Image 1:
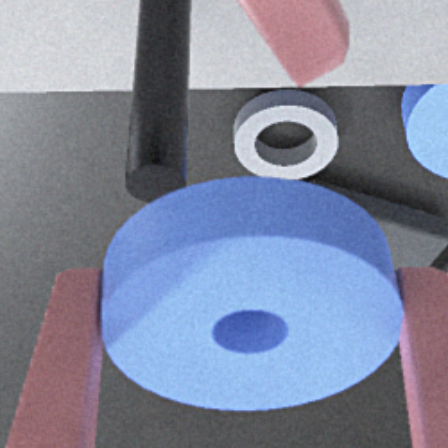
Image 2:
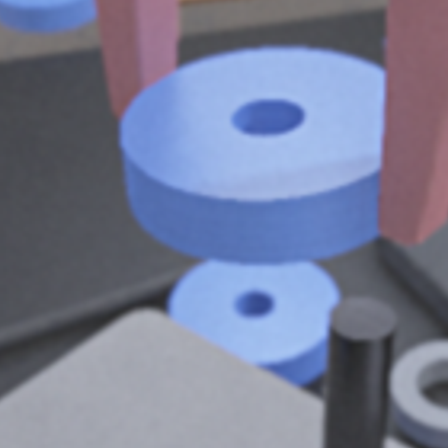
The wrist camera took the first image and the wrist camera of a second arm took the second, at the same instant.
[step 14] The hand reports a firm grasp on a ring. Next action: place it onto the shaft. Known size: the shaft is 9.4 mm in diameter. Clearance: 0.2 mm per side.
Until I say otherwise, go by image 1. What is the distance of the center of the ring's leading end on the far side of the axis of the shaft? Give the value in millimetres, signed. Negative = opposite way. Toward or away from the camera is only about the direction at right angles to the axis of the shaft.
-4.3

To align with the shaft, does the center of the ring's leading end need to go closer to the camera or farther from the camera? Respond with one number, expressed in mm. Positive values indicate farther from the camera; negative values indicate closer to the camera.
+4.3

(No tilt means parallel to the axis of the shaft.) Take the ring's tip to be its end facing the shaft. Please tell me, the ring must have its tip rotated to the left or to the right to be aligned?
To the right.

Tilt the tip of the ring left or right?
Right

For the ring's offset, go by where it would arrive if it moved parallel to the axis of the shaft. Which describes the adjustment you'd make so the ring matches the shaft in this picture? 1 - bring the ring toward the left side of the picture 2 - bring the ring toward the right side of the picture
1

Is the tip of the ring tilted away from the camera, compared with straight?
Yes

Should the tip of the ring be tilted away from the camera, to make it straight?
No

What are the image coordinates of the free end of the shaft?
[155, 184]

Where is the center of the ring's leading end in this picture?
[244, 272]

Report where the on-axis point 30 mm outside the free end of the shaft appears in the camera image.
[146, 359]

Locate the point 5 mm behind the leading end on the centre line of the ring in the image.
[247, 301]

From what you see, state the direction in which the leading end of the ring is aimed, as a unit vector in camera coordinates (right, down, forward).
[0.04, -0.71, 0.71]

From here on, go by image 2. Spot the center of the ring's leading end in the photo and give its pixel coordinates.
[272, 180]

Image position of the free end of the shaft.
[361, 318]

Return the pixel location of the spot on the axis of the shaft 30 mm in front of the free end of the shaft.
[374, 127]

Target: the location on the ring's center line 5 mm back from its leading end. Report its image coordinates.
[270, 148]

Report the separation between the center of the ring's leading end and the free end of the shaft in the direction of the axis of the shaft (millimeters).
18.5 mm

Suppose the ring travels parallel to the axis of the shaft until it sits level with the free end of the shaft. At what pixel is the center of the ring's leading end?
[269, 292]

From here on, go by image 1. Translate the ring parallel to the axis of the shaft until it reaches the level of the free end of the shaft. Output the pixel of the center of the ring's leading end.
[242, 168]

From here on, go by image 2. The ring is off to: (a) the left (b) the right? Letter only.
a

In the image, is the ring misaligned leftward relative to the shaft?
Yes

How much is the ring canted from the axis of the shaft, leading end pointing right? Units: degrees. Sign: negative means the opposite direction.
+5

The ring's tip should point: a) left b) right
a
